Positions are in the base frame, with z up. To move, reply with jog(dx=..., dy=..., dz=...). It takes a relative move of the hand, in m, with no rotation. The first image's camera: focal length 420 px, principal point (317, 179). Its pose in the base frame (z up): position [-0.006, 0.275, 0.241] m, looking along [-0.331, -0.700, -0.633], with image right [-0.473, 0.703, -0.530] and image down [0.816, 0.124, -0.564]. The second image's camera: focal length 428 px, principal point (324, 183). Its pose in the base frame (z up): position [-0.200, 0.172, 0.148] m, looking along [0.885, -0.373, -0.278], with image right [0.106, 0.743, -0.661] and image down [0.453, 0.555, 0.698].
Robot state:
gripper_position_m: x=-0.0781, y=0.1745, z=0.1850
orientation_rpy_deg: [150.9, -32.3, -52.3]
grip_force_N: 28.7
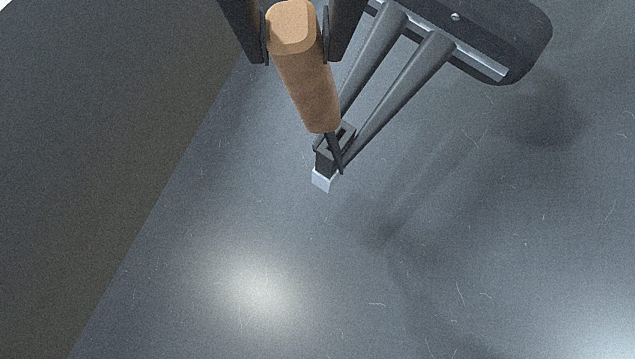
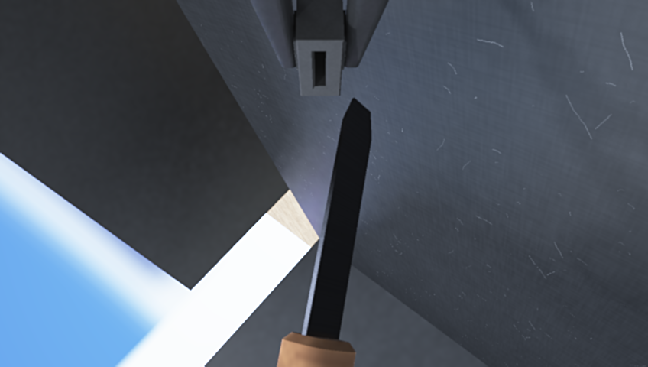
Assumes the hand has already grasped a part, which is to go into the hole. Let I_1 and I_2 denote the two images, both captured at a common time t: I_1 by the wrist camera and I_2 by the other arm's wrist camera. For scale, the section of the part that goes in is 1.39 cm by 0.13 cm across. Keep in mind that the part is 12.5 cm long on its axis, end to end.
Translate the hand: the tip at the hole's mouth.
jog(dx=-0.0143, dy=-0.0090, dz=0.0063)
